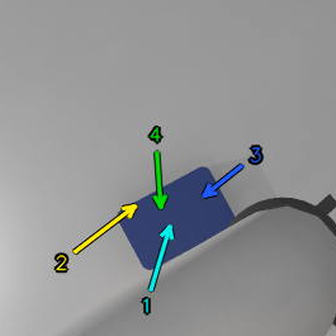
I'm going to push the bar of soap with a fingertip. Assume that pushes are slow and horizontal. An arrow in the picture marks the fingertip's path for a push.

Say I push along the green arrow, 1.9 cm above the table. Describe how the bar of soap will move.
It slides, and turns counterclockwise by about 15° (seen from above).

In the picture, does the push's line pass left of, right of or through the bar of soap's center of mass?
Left of it

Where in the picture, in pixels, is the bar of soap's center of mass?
(177, 217)

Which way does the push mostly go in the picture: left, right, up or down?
down

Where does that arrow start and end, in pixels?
From (157, 152) to (160, 206)
